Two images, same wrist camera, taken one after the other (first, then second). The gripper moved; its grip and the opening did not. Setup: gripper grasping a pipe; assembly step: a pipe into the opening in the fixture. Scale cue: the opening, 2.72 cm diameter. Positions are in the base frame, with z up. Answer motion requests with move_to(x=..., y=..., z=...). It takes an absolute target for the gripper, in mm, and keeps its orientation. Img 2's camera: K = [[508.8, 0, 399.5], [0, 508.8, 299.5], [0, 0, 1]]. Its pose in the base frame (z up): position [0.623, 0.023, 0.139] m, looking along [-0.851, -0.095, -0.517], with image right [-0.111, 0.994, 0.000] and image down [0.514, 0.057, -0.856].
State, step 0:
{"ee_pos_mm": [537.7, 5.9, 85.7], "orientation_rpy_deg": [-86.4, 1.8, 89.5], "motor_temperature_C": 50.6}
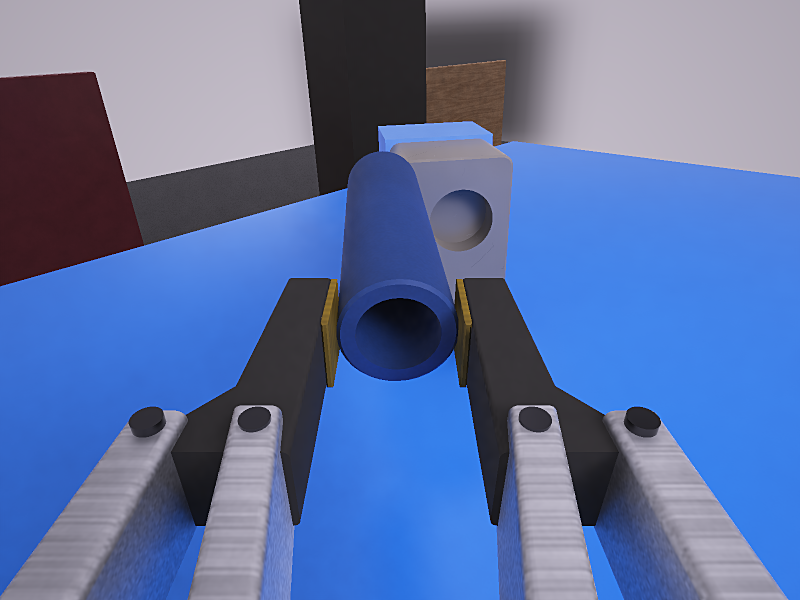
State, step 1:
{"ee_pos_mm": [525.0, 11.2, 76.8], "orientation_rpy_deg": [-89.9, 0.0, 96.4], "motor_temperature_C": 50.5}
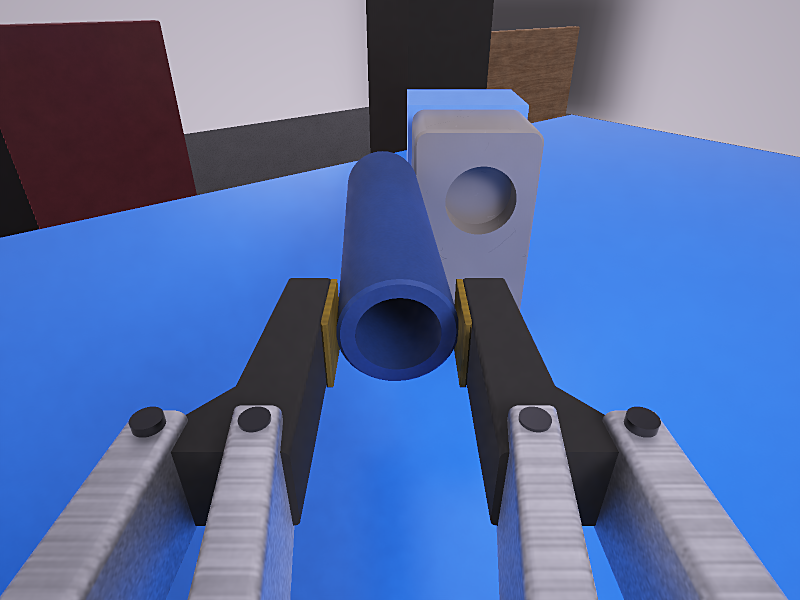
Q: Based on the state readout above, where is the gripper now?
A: [525.0, 11.2, 76.8]

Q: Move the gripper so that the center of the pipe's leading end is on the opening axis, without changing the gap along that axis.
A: move_to(x=520.8, y=48.3, z=70.4)

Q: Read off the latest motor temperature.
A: 50.5 C

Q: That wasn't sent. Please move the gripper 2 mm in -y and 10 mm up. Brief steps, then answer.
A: Now at [525.0, 11.2, 76.8]
Move by [0.0, -2.0, 10.0]
x: 525.0 + 0.0 = 525.0
y: 11.2 - 2.0 = 9.2
z: 76.8 + 10.0 = 86.8
=> move_to(x=525.0, y=9.2, z=86.8)
